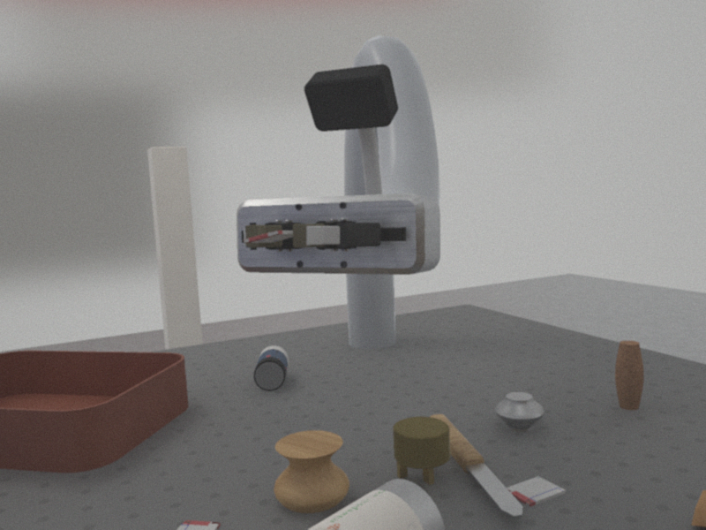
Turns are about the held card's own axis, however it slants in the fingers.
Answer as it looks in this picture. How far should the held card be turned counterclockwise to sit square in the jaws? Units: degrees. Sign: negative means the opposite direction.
-12
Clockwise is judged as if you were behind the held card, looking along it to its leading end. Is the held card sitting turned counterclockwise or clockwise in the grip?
Clockwise
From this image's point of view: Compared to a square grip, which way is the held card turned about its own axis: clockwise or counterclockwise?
Counterclockwise
